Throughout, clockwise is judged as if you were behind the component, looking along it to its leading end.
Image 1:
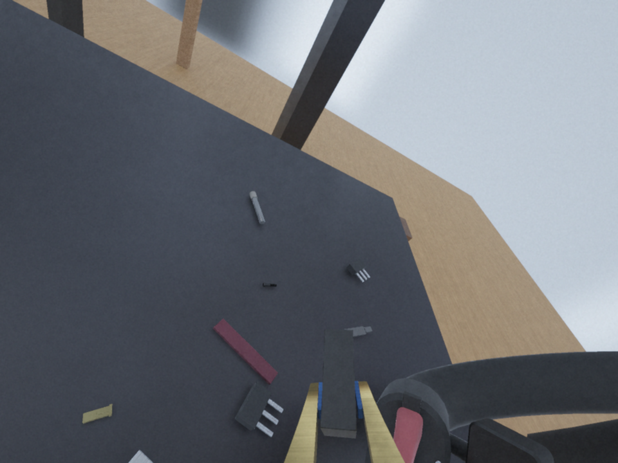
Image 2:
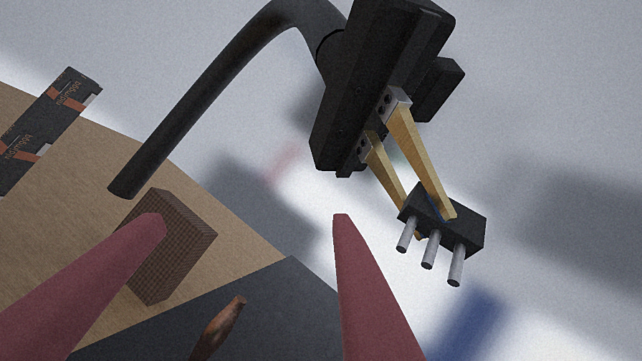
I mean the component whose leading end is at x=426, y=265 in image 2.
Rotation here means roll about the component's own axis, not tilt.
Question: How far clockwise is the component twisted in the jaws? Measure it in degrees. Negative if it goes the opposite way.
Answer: +5

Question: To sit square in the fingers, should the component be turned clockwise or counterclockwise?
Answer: Counterclockwise
